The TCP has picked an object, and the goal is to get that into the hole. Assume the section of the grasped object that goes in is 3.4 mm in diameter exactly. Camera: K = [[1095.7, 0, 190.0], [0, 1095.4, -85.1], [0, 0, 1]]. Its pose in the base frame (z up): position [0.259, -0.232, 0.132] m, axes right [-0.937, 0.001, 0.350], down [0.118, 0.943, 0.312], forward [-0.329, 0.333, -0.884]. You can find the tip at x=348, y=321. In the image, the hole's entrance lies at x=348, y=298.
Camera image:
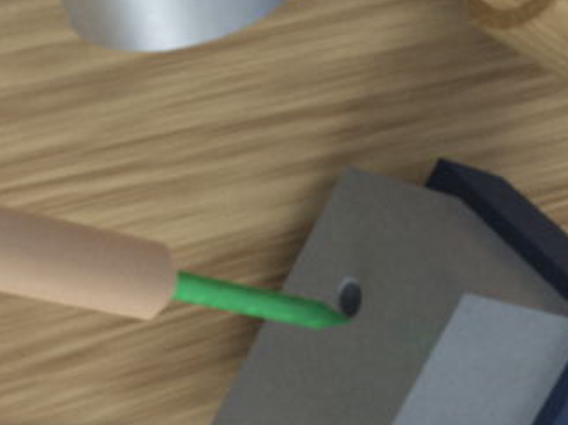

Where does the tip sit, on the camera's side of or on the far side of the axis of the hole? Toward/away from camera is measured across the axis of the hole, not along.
camera's side
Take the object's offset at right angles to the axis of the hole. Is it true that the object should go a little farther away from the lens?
Yes
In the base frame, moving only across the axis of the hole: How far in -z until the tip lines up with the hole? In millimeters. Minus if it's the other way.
5.5
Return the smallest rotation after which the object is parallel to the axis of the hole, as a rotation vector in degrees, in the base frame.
[0, 0, 0]
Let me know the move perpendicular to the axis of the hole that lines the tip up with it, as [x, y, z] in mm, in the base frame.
[-0.1, -0.1, -5.5]
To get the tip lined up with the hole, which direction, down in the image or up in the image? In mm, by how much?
up, 2.8 mm
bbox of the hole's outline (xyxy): [336, 280, 359, 317]
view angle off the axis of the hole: 50.5°
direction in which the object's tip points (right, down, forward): [0.84, 0.33, 0.44]
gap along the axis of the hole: 3.2 mm
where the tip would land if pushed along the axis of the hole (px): x=367, y=325
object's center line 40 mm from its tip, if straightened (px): x=85, y=265
